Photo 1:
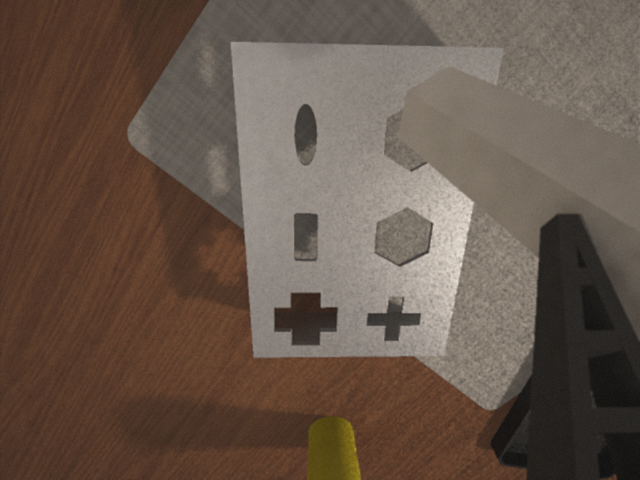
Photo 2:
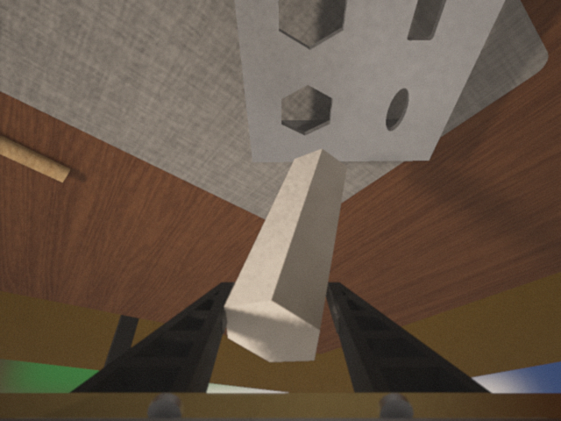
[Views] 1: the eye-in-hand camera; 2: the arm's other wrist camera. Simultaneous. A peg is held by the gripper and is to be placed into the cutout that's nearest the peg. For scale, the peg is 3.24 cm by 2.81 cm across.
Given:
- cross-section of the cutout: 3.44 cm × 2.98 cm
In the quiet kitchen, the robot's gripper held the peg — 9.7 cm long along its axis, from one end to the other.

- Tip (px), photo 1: x=436, y=114
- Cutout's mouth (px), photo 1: x=415, y=137
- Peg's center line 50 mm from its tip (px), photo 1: x=535, y=176
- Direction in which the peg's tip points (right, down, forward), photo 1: [-0.27, -0.60, 0.76]
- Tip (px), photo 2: x=318, y=176
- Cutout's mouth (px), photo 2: x=306, y=112
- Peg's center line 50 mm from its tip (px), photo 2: x=301, y=234
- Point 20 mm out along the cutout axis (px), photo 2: x=308, y=132
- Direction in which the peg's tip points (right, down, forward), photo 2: [0.25, -0.57, 0.78]
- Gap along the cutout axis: 40.8 mm
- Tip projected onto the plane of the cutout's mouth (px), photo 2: x=313, y=130
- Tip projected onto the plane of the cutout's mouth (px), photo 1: x=407, y=108
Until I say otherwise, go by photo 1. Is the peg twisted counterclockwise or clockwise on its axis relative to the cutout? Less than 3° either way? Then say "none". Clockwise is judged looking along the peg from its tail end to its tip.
none
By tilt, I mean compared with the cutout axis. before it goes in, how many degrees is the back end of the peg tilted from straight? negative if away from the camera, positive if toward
-18°
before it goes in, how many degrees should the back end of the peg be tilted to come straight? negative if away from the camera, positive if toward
+18°
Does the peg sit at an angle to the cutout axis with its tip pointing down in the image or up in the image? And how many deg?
Up, 10°
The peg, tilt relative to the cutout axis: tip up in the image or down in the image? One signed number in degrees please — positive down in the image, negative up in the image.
-10
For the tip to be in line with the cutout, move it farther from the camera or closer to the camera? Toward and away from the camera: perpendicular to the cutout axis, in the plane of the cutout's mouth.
Farther
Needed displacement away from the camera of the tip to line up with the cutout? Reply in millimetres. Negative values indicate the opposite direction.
8.6
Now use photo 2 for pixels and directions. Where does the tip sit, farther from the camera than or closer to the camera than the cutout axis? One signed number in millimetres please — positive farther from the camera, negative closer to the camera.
13.6
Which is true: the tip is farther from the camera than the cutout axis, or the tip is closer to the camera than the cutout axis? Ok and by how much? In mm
Farther, 13.6 mm
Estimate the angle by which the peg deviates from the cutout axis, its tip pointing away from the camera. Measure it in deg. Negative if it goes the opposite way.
17
